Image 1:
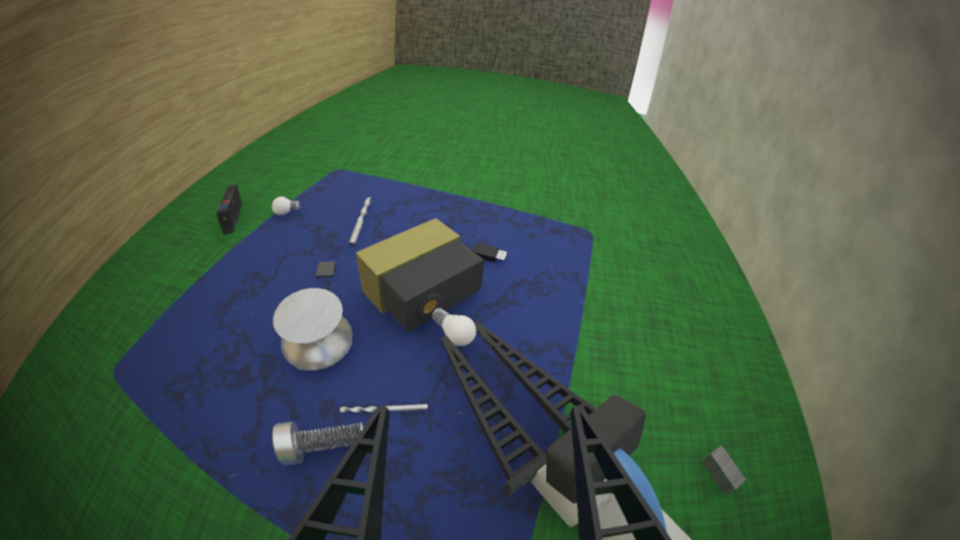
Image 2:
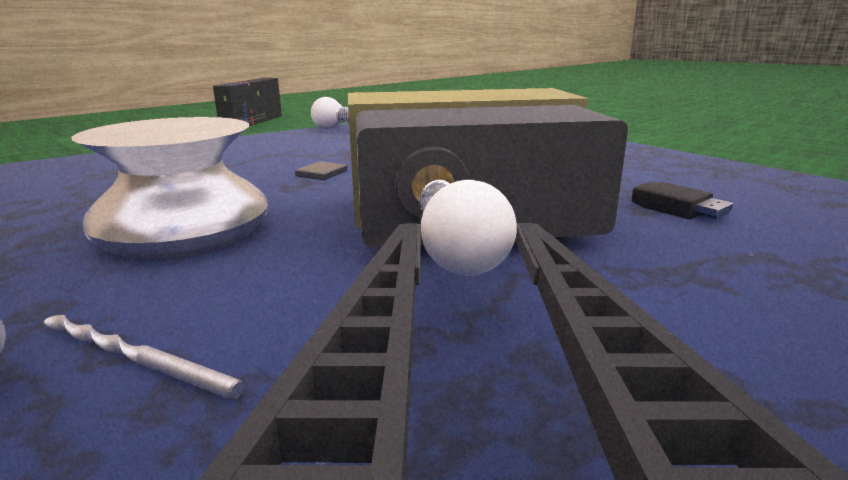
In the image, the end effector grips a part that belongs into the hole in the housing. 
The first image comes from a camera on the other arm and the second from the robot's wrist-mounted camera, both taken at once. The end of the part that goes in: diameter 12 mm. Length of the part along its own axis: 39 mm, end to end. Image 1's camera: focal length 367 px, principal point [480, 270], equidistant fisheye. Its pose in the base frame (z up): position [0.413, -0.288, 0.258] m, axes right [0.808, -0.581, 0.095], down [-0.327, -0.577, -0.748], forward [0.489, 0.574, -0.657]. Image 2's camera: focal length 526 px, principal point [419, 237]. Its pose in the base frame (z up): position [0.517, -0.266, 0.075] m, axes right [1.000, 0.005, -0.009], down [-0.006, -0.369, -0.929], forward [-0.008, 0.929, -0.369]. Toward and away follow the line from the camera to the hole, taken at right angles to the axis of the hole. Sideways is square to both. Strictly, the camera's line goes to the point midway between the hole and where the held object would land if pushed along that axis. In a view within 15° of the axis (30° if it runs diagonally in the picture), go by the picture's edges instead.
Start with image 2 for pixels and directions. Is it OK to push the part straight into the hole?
No. Swing the part's tail end 7° left and 4° closer to the camera, pivoting on its leading end. Shift the part 0.6 mm right and 1.2 mm closer to the camera. Then push it straight in.
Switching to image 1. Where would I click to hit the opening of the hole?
[430, 306]
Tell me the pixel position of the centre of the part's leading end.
[436, 313]
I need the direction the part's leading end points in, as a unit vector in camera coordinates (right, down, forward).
[-0.78, -0.47, 0.41]
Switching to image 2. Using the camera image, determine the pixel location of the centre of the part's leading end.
[437, 197]
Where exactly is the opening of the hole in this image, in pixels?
[433, 185]
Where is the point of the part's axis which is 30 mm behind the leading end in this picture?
[472, 232]
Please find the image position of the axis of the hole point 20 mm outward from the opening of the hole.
[443, 205]
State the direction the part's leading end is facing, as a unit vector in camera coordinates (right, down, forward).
[-0.27, -0.36, 0.89]
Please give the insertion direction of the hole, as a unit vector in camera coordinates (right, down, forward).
[-0.13, -0.37, 0.92]
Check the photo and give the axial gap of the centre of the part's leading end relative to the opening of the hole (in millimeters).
8.6 mm
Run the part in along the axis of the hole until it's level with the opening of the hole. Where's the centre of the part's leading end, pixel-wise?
[433, 189]
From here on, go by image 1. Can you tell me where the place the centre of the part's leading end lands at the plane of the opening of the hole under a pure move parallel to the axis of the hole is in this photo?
[430, 307]
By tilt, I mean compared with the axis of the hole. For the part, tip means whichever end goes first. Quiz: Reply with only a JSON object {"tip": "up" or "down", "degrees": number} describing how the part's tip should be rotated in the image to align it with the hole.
{"tip": "up", "degrees": 7}
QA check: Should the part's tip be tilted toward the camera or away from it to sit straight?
The tip should be tilted 4° away from the camera.
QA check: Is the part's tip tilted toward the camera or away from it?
The tip is tilted 4° toward the camera.
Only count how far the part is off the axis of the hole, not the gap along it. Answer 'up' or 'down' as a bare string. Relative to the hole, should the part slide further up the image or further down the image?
up
